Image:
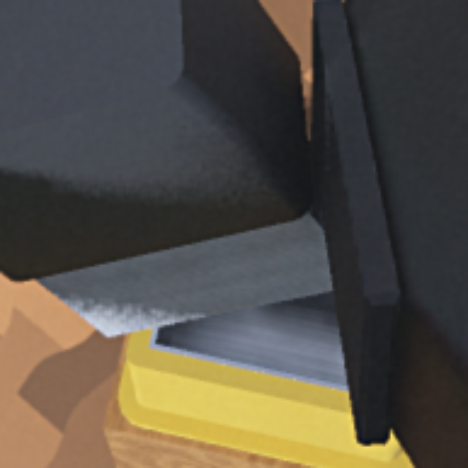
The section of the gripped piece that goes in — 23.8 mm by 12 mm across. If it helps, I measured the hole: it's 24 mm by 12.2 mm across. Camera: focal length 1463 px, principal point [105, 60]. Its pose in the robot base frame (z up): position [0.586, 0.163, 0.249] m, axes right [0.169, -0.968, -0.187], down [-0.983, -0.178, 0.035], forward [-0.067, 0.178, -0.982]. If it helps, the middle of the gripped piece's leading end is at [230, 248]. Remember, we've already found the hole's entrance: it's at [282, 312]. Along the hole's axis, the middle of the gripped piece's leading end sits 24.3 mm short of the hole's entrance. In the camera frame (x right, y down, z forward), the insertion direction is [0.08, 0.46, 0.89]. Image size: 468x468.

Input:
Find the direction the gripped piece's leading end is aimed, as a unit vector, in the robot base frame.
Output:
[-0.46, -0.39, -0.80]

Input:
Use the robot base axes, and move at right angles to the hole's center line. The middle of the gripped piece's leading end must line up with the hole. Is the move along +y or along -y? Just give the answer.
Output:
-y

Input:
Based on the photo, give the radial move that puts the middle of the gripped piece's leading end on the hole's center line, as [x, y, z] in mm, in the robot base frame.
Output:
[2.6, -4.7, -1.5]

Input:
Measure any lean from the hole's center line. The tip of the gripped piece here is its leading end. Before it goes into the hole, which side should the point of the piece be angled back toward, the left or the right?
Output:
It should be angled back toward the left.

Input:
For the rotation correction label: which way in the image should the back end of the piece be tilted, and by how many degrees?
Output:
Right, 23°

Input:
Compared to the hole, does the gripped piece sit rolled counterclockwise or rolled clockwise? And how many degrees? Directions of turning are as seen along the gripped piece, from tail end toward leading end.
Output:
16° counterclockwise

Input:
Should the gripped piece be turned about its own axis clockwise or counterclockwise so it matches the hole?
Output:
Clockwise

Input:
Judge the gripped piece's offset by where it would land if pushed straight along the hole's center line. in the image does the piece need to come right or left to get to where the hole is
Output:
right

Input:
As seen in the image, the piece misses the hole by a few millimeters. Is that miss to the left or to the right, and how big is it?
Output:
To the left, 5.1 mm

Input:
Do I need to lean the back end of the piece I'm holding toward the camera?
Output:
Yes.

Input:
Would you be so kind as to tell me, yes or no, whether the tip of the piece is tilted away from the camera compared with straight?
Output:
No

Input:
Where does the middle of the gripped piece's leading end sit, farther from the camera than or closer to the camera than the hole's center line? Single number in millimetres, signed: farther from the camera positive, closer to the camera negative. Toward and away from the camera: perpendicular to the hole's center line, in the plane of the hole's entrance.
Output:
-2.3

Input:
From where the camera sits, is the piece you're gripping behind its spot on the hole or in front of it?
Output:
In front

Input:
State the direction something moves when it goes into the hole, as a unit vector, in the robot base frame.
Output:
[-0.50, 0.00, -0.87]
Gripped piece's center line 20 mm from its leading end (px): [129, 144]
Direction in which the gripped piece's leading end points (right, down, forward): [0.45, 0.49, 0.74]
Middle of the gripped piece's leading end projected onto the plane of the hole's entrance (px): [231, 330]
